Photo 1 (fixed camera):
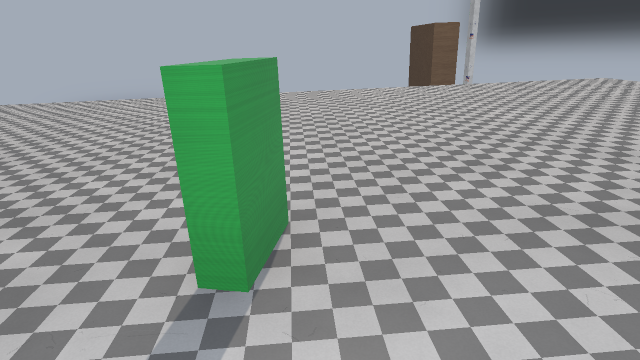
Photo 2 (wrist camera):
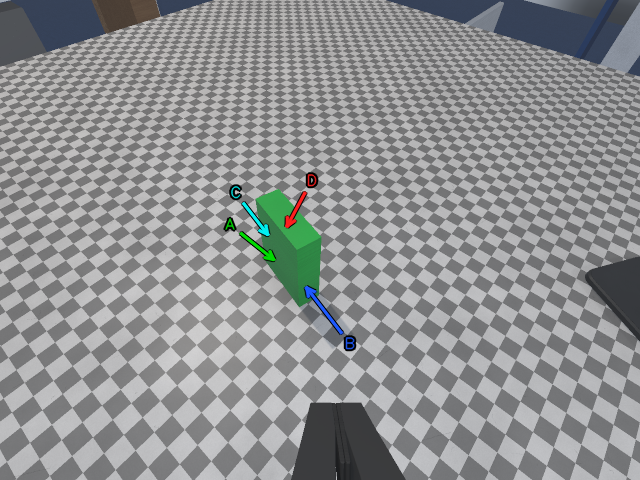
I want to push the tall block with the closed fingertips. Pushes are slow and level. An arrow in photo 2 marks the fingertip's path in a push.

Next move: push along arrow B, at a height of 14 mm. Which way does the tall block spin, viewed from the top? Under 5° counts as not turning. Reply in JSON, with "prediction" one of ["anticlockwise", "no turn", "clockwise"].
{"prediction": "no turn"}

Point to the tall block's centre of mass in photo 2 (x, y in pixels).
[289, 250]
